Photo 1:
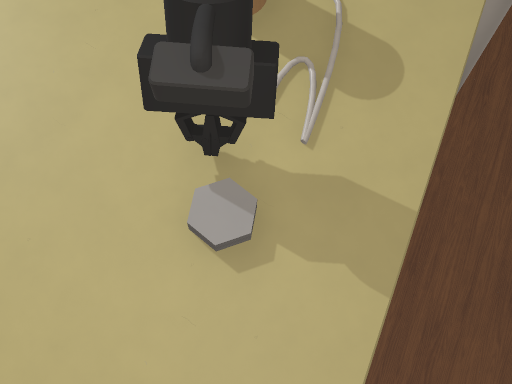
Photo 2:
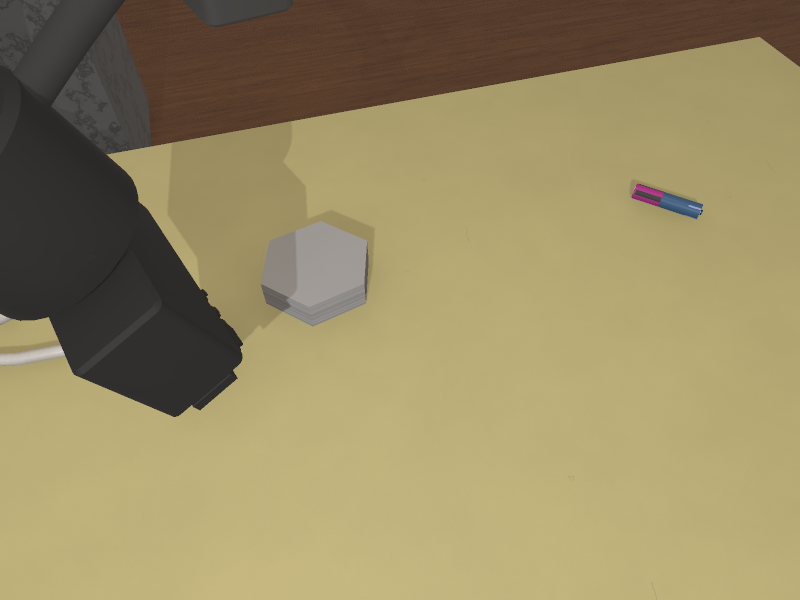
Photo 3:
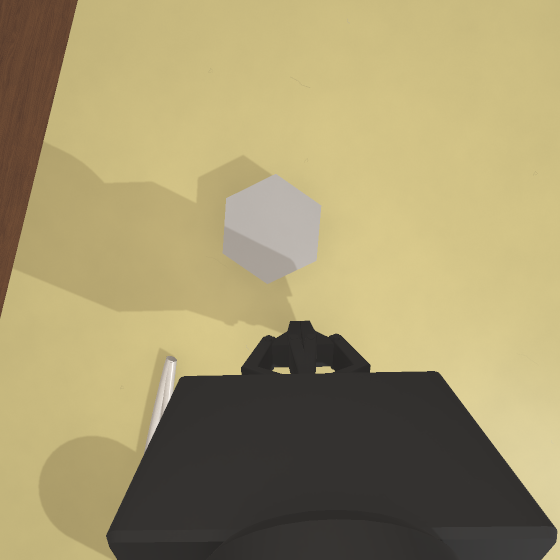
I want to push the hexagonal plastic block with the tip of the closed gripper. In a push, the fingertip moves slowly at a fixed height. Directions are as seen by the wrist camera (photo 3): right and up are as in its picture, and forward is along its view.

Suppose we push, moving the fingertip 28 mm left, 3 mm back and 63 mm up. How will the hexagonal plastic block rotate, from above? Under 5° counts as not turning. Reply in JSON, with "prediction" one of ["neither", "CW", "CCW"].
{"prediction": "CW"}

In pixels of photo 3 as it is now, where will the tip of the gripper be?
(259, 239)

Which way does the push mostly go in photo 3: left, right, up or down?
up

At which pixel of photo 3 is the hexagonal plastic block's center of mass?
(272, 231)

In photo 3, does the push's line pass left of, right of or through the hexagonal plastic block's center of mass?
Left of it
